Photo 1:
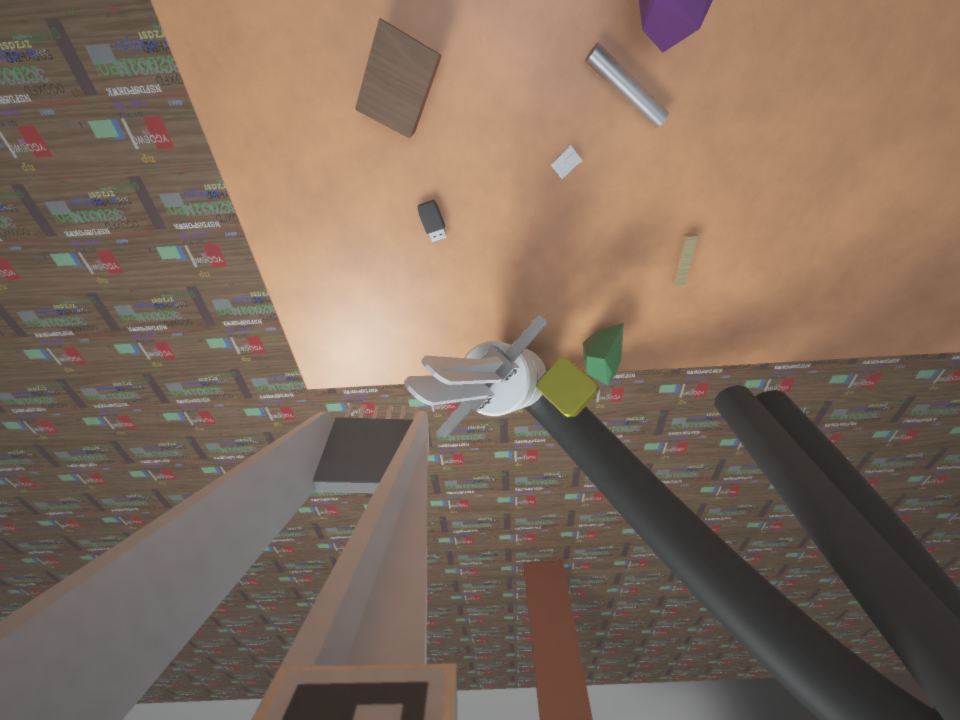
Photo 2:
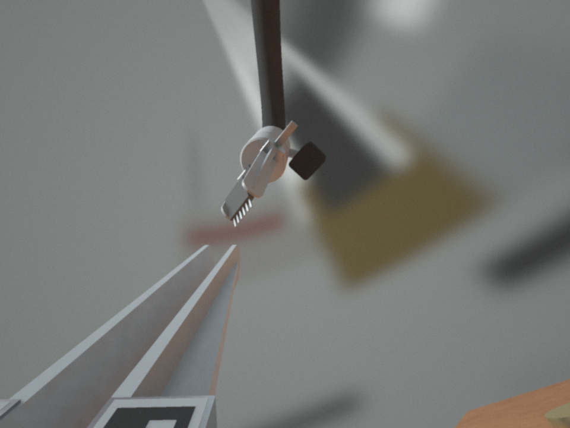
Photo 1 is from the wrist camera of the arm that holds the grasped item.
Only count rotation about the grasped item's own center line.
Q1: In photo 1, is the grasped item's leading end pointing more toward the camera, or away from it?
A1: away
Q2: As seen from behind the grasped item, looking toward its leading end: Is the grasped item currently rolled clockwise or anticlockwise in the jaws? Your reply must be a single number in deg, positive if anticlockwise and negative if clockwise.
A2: -3
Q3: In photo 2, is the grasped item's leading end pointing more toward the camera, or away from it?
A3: toward
